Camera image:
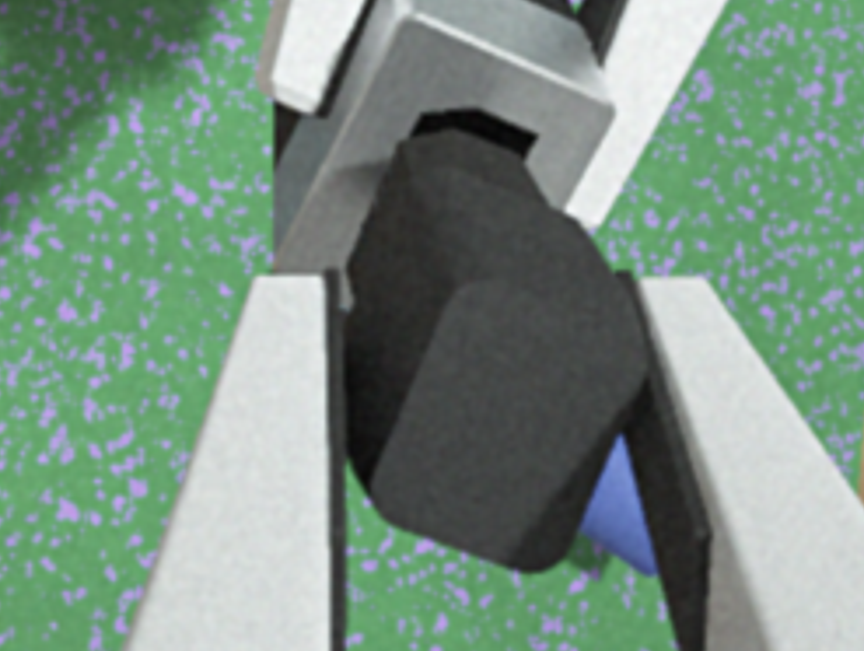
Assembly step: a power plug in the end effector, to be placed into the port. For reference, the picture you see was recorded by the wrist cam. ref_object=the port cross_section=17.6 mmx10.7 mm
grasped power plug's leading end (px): (425, 224)
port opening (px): (443, 192)
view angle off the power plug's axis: 22 deg
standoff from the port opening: 8 mm
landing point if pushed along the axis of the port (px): (418, 182)
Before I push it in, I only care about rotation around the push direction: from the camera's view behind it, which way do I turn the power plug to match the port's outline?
Clockwise
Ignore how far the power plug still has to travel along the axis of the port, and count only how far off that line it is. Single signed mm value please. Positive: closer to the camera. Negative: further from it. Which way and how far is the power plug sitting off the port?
1
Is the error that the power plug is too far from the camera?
No
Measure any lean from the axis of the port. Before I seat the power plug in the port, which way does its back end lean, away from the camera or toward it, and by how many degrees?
Toward the camera, by 7 degrees.
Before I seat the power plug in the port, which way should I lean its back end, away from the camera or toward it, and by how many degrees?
Away from the camera, by 7 degrees.
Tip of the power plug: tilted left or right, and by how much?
Left by 5°
